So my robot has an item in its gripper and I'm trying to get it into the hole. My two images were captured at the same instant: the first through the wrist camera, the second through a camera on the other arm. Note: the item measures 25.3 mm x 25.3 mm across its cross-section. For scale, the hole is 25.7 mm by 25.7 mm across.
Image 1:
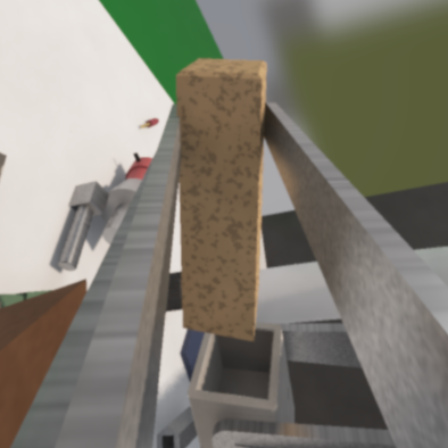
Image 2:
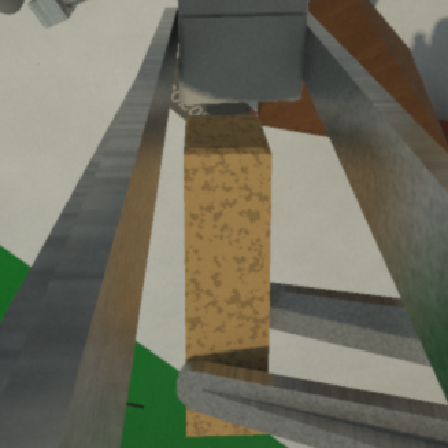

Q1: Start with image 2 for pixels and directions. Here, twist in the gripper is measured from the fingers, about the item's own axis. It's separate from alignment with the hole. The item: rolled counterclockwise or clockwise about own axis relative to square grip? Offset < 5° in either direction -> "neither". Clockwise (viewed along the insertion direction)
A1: clockwise
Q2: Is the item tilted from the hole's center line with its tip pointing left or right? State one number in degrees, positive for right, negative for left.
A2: -1
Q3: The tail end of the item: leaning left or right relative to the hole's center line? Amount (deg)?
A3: right, 1°
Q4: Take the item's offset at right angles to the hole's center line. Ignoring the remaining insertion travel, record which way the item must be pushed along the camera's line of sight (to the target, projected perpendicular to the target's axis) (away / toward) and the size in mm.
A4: Toward, 2.1 mm
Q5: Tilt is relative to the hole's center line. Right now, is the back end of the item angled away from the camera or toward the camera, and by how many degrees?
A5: Toward the camera, 10 degrees
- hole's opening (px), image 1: (237, 357)
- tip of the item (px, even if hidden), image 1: (223, 306)
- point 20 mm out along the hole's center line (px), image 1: (229, 314)
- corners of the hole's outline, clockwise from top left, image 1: (214, 325), (273, 330), (267, 398), (197, 388)
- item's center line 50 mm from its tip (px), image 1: (224, 189)
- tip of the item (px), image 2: (224, 130)
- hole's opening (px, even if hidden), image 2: (233, 72)
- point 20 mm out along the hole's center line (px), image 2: (232, 131)
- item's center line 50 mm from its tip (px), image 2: (224, 275)
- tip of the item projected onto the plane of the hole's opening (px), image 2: (225, 69)
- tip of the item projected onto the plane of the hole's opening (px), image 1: (232, 352)
